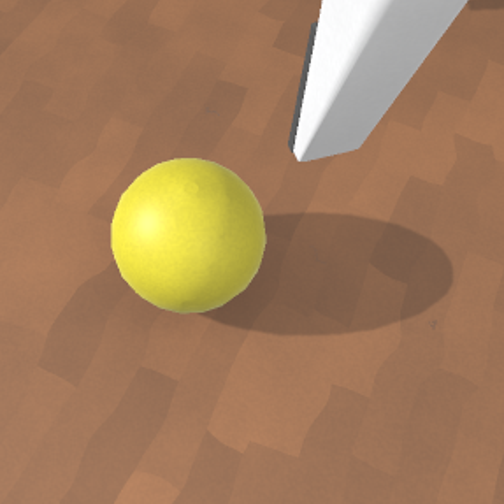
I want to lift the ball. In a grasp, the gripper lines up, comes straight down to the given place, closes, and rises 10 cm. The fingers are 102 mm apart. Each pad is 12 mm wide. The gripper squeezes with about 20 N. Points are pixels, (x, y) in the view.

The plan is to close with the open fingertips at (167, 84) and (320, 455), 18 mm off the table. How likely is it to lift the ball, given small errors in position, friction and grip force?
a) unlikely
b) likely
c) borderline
b
